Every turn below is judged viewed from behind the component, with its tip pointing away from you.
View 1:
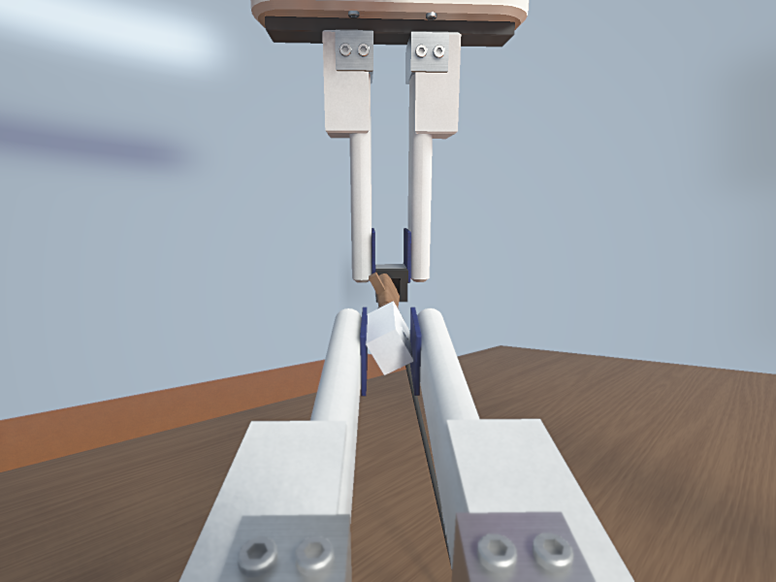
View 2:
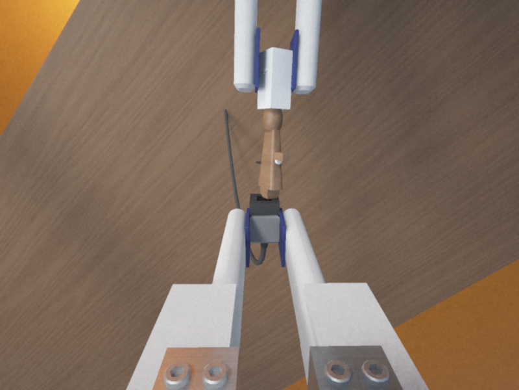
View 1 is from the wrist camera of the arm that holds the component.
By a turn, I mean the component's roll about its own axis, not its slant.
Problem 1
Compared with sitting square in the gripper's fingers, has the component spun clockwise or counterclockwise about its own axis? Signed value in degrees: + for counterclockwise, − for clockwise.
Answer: +28
